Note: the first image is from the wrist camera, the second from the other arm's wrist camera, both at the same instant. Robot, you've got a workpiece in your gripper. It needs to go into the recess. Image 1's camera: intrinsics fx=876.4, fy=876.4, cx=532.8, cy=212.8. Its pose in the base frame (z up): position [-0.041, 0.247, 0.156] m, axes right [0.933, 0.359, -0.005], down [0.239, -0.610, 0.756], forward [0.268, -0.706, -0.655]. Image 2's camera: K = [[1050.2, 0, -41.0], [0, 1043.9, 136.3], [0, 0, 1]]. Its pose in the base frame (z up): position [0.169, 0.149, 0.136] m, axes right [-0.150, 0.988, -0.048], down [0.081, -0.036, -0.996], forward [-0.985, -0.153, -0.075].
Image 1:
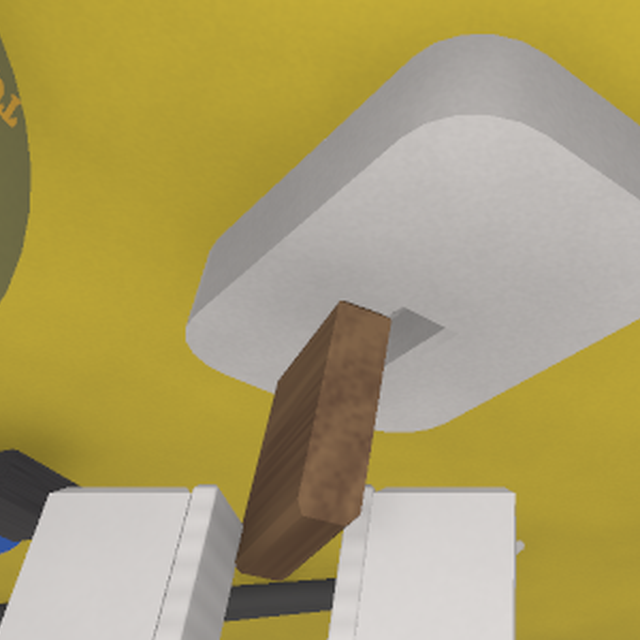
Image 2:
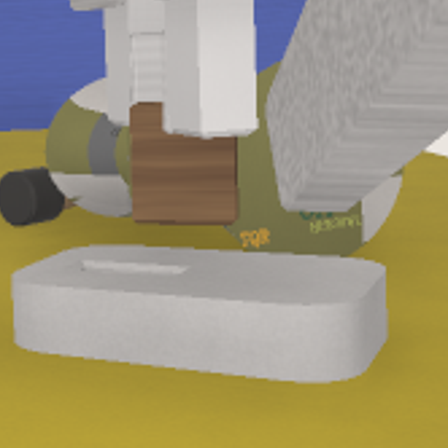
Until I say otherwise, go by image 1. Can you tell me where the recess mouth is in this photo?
[378, 354]
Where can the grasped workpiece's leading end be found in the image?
[333, 344]
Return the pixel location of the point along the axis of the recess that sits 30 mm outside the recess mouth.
[344, 597]
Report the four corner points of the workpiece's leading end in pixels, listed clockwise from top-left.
[345, 301], [381, 313], [322, 383], [289, 373]
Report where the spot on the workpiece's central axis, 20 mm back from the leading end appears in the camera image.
[297, 518]
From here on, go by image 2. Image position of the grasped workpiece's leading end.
[185, 223]
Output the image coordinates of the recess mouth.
[125, 267]
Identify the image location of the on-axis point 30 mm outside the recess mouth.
[119, 106]
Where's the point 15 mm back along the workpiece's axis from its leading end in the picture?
[183, 144]
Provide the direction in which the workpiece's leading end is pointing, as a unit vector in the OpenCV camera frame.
[0.04, 1.00, 0.05]
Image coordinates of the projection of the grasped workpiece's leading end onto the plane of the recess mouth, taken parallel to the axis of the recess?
[186, 259]
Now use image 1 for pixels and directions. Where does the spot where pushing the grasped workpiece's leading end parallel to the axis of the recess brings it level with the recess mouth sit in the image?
[342, 294]
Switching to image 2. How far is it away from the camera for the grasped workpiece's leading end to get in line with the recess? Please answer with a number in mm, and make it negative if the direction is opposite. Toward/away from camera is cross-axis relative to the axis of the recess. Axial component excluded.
-7.4
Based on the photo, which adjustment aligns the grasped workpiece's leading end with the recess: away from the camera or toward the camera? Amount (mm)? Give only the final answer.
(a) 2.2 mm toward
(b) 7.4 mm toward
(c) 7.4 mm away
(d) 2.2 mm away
b
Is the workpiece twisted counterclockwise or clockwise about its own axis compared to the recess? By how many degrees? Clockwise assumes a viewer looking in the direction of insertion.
Counterclockwise, 12°
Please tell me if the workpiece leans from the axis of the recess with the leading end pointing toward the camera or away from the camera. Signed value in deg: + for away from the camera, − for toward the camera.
-1
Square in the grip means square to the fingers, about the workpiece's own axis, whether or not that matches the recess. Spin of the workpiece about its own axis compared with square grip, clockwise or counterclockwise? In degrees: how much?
Clockwise, 32°
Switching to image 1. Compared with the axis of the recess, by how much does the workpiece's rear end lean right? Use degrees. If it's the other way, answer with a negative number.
-1
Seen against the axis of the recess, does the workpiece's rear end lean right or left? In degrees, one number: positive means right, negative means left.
-1
